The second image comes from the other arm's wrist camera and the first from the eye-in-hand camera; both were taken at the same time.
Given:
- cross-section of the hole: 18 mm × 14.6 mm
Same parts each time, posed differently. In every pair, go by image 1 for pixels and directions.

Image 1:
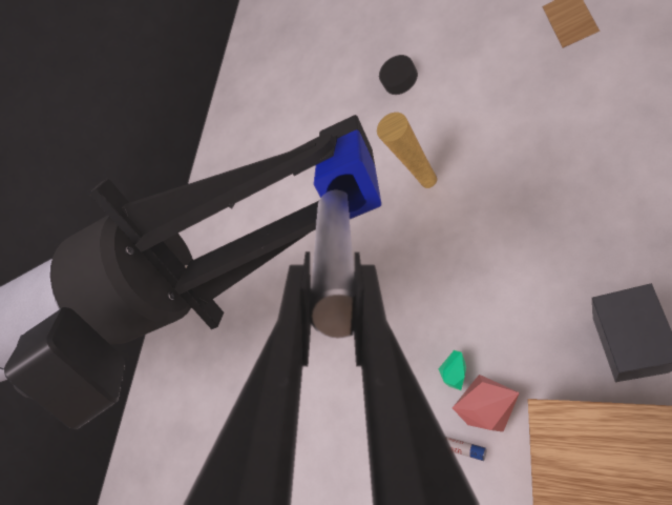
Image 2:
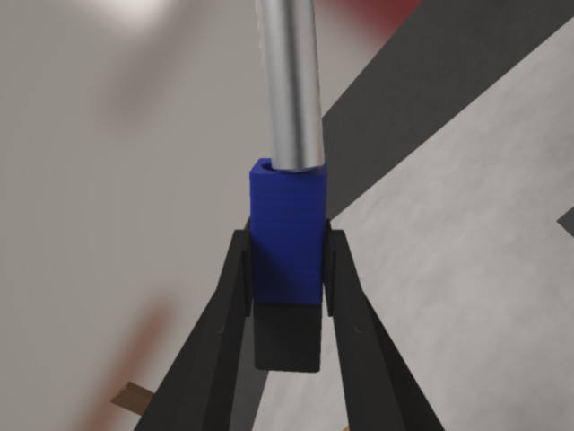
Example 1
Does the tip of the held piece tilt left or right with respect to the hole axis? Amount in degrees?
Left, 1°
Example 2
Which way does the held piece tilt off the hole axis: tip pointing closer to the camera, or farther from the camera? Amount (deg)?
Farther, 7°

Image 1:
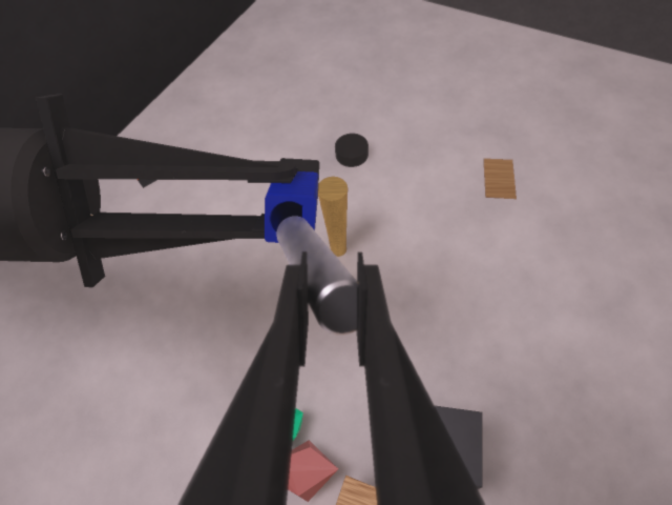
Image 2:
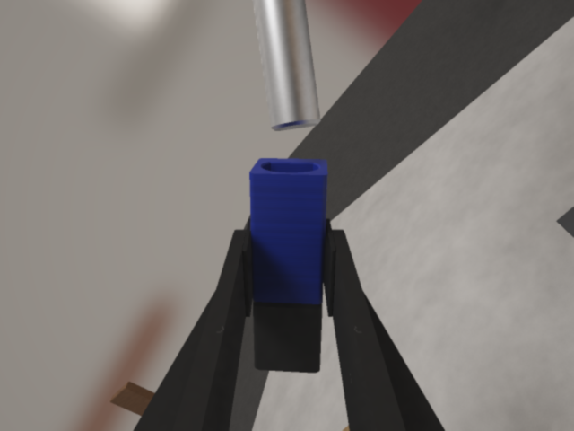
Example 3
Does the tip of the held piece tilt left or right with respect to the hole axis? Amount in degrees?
Left, 11°
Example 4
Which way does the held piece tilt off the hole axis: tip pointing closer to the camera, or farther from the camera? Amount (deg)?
Farther, 11°

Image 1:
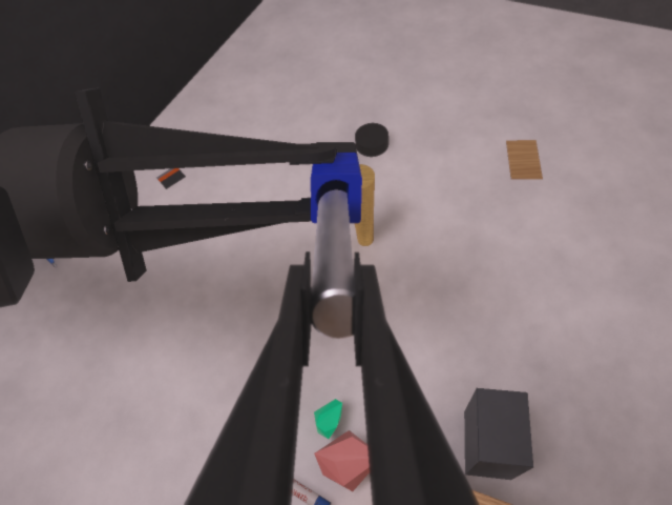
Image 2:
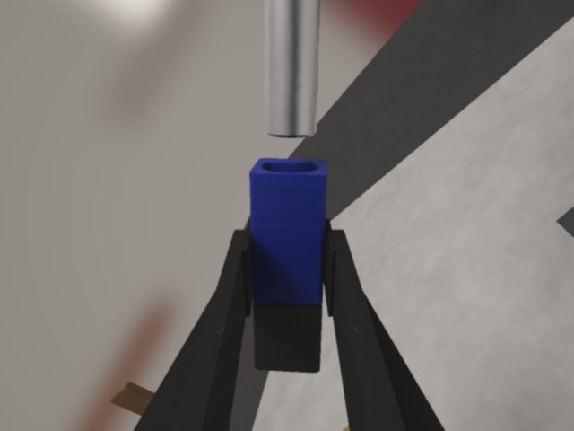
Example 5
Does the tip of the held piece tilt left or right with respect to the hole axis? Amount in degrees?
0°
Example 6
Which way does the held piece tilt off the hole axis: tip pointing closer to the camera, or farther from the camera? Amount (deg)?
0°

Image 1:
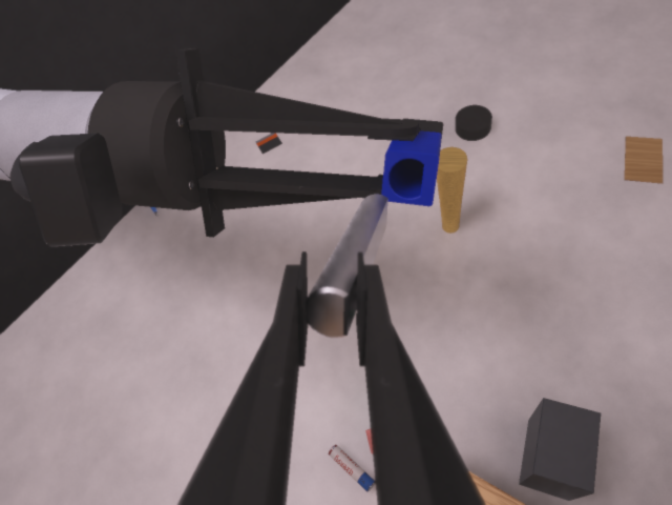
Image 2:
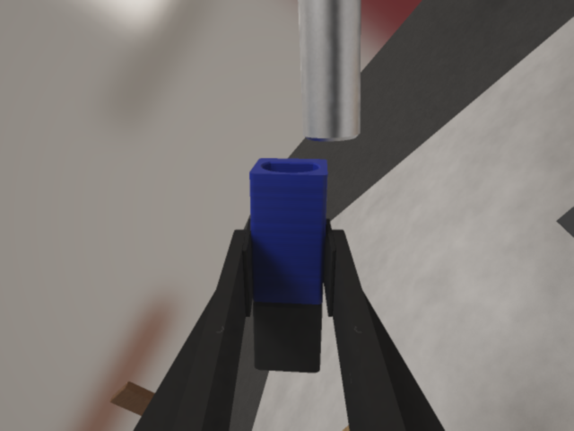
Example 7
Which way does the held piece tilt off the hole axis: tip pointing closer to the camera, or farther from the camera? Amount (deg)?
Farther, 3°

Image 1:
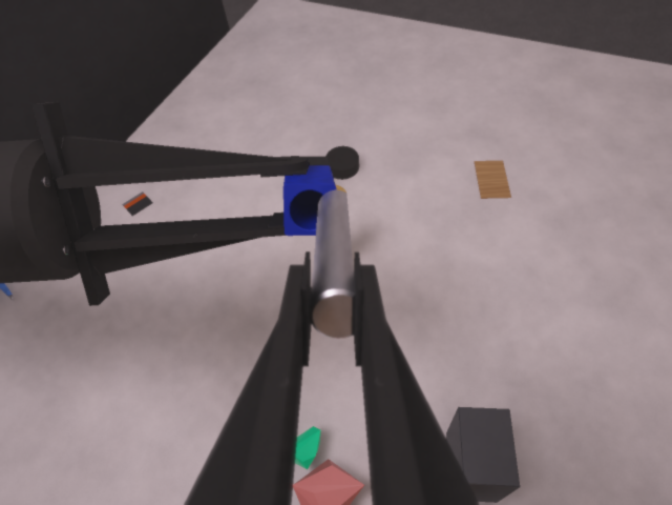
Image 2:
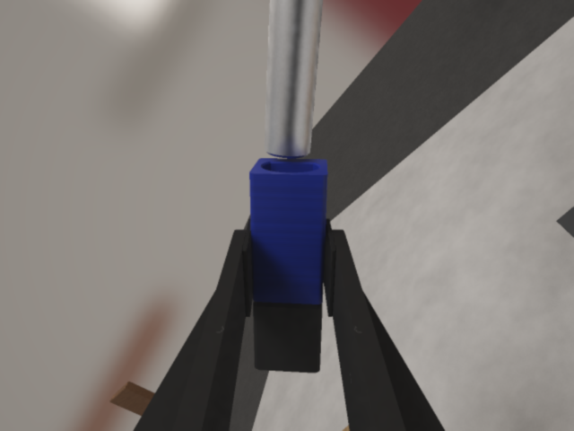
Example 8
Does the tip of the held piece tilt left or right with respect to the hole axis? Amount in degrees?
Right, 4°
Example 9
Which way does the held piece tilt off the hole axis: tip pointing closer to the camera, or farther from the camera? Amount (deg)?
Closer, 3°
